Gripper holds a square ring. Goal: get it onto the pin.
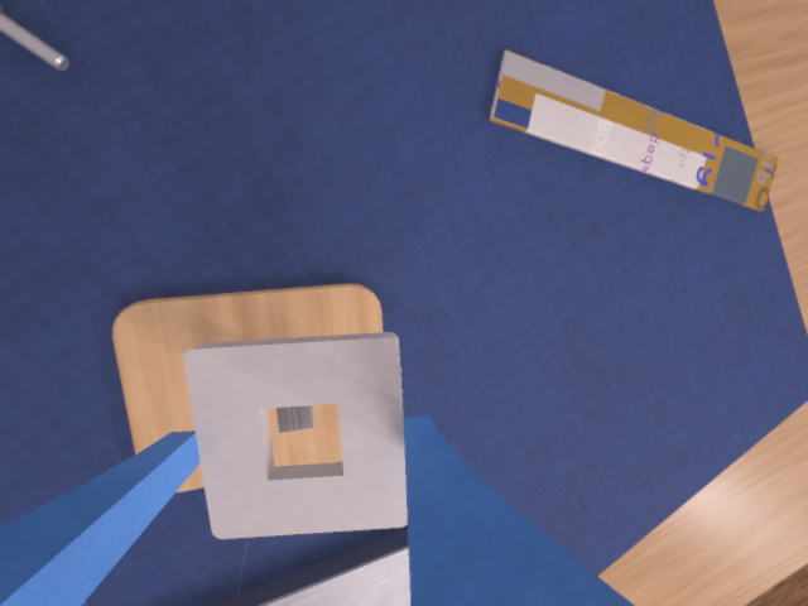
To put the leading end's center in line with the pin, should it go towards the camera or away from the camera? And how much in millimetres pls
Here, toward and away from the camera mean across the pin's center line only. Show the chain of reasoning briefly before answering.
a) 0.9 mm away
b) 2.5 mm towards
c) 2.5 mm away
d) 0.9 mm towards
Leading end at (307, 430), pin at (294, 414)
Gap along the axis ≈ 13.4 mm
Pushed straight on, it lands at (308, 406)
Its miss has a component of 8.9 px towards the camera
Scale that way ≈ 3.61 px/mm
Offset = 8.9 / 3.61 = 2.5 mm
Answer: c
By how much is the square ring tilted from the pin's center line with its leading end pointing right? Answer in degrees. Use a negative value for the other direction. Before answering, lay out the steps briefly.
Leading end at (307, 430)
10 mm back along its center line: (295, 456)
If it were straight, that would be at (306, 455)
The difference has a component of 10.9 px left
At about 5.14 px/mm, that's 10.9 / 5.14 = 2.1 mm
Its tail end leans asin(2.1 / 10) = 12° that way, so its leading end points right
Answer: +12
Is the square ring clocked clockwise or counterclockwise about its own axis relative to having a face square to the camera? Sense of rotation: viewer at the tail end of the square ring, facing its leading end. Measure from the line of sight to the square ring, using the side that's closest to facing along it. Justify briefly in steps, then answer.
Across its leading end, its midline runs from (209, 437) to (403, 424)
Square to the camera, that would run from (215, 391) to (394, 468)
So it's rolled about 29° counterclockwise
Answer: counterclockwise
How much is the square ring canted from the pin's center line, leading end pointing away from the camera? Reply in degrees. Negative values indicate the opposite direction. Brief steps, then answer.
Leading end at (307, 430)
10 mm back along its center line: (295, 456)
If it were straight, that would be at (306, 455)
The difference has a component of 1.9 px away from the camera
At about 4.65 px/mm, that's 1.9 / 4.65 = 0.4 mm
Its tail end leans asin(0.4 / 10) = 2° that way, so its leading end points towards the camera
Answer: -2
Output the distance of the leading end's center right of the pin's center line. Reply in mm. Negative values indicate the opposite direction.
+3.3
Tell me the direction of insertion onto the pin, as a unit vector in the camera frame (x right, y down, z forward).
[-0.24, -0.15, 0.96]
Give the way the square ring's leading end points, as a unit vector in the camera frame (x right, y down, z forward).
[-0.02, -0.17, 0.99]
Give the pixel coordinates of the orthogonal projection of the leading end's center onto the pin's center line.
(291, 441)
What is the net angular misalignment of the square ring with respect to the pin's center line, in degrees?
13
